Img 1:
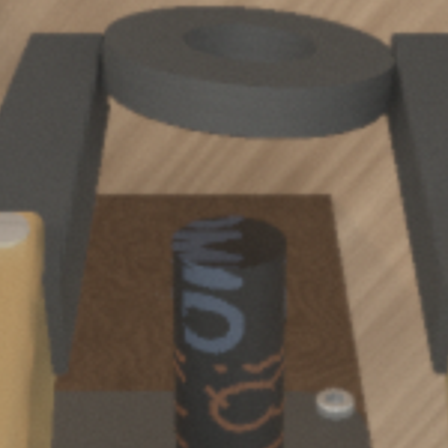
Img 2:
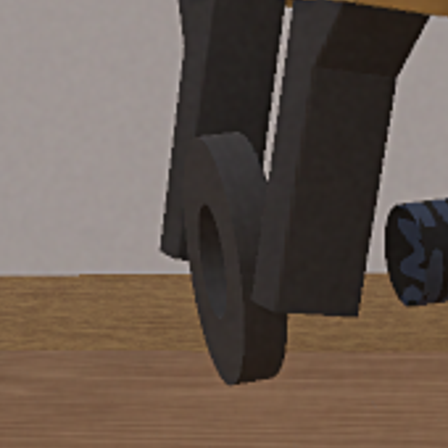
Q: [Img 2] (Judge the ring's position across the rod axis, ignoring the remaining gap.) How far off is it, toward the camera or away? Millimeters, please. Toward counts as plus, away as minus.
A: -1.5 mm
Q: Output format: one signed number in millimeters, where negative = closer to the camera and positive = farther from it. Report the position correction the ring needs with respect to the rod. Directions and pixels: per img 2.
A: -1.5
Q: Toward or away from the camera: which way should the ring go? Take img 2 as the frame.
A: Toward the camera
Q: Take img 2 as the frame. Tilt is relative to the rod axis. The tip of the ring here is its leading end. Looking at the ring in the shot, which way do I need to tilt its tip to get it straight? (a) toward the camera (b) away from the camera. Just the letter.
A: b
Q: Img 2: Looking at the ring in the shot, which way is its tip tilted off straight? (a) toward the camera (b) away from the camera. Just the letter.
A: a
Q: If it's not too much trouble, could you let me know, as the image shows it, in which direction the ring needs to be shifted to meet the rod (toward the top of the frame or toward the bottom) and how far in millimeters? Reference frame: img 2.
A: Toward the bottom of the frame, 2.8 mm
